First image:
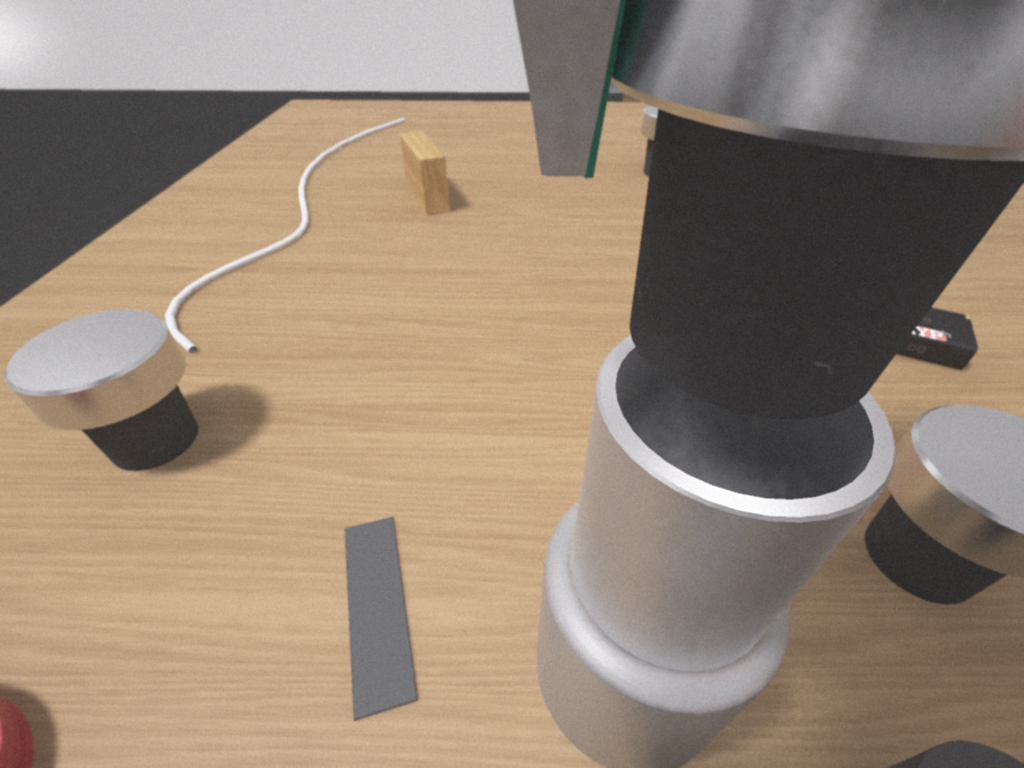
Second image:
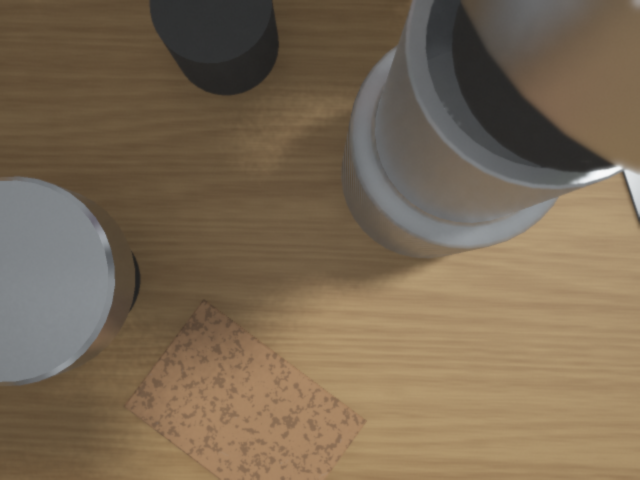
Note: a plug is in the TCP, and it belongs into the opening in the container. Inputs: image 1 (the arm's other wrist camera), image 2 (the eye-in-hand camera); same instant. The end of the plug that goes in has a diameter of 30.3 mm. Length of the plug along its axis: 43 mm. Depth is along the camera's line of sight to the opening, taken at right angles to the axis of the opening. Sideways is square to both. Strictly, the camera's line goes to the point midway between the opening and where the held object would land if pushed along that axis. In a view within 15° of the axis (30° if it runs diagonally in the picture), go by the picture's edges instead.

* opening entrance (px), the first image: [737, 398]
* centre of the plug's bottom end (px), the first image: [745, 336]
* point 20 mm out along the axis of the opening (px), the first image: [796, 257]
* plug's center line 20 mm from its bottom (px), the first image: [809, 171]
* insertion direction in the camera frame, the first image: [0.00, 0.74, 0.67]
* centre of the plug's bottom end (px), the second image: [577, 47]
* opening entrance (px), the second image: [550, 44]
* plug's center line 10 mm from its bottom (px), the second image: [620, 8]
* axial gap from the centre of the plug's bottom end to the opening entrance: 7 mm
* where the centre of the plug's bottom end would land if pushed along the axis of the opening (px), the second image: [553, 70]
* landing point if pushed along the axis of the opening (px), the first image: [727, 381]

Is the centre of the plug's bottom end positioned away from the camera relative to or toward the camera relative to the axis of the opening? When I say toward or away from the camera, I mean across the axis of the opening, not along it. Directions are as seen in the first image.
away

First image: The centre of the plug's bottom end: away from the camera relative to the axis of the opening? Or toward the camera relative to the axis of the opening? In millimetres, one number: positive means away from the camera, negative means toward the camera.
3

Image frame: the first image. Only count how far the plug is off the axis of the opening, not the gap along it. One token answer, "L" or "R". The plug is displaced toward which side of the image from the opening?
L

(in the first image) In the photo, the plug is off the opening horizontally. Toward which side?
The left side
